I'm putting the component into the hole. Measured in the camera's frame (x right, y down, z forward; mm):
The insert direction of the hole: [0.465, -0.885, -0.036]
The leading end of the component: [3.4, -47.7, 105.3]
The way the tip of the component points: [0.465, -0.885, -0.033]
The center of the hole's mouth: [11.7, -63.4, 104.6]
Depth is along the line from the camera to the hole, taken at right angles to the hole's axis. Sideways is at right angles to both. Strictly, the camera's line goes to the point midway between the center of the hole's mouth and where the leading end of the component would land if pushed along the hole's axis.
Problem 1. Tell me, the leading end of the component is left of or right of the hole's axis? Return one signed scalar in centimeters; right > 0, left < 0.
-0.01
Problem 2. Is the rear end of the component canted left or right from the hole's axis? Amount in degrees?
0.0°
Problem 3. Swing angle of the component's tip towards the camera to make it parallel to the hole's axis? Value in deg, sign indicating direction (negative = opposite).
0.2
